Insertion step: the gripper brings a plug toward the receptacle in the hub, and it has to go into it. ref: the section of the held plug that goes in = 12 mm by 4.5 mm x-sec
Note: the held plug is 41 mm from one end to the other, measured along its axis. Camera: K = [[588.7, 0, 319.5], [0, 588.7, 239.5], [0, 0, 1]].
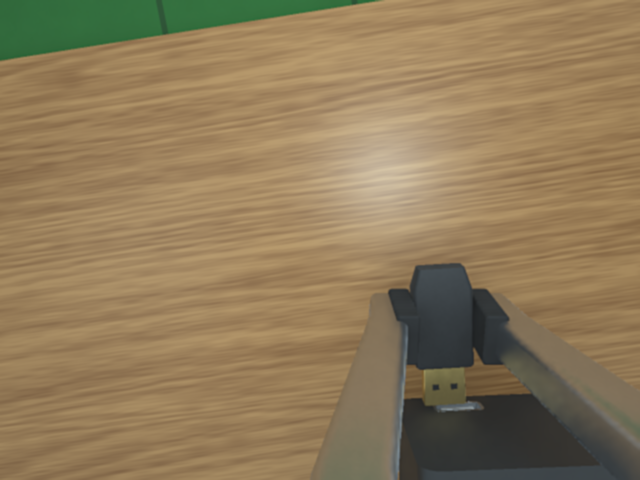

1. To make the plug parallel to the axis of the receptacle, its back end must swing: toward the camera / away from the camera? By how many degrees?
away, 5 degrees

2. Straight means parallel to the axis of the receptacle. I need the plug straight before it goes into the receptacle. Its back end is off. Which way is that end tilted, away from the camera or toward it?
Toward the camera.

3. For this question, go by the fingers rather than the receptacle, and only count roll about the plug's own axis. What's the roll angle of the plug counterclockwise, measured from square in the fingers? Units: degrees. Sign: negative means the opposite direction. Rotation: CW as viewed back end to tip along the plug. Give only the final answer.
0

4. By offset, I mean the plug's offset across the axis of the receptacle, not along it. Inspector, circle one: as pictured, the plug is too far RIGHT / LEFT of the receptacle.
Left

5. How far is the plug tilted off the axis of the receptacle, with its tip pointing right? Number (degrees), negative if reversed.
0

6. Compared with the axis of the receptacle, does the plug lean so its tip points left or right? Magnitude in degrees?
0 degrees

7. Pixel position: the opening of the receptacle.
[457, 406]

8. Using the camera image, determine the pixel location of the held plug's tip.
[443, 401]

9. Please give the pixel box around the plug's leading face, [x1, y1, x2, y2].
[422, 397, 466, 406]

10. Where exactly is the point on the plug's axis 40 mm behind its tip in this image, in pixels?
[439, 270]

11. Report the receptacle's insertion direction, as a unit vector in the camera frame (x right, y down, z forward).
[0.04, 1.00, 0.07]

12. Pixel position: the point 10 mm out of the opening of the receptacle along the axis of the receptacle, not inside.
[456, 373]

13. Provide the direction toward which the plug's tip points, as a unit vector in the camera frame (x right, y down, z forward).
[0.06, 0.99, 0.15]

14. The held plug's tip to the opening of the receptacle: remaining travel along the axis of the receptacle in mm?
1.4 mm

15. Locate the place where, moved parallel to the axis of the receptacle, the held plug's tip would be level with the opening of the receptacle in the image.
[444, 406]

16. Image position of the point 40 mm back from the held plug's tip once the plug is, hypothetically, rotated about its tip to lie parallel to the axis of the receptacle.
[439, 268]
